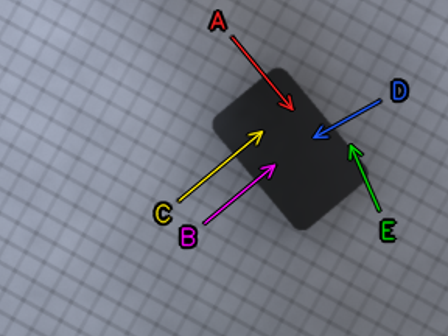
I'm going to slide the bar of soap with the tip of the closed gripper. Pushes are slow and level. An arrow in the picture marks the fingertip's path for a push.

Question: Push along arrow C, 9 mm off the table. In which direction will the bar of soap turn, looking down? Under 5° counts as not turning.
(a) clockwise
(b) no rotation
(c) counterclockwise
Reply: a
